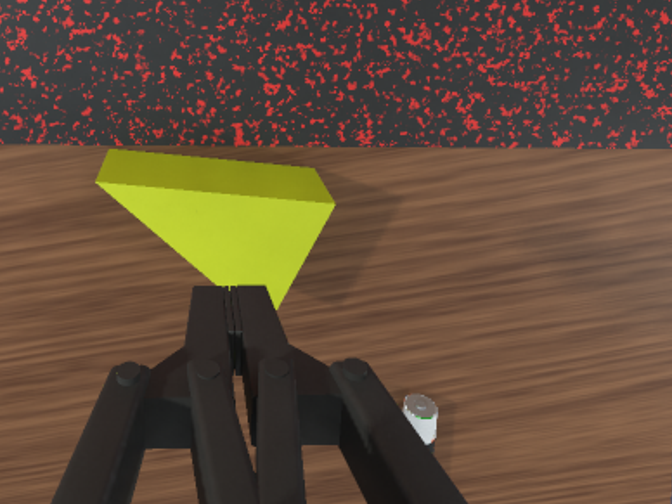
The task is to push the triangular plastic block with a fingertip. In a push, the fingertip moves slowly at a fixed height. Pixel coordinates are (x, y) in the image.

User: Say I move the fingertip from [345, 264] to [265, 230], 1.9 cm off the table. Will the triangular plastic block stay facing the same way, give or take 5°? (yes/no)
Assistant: yes

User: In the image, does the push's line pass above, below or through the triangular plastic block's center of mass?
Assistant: Through it
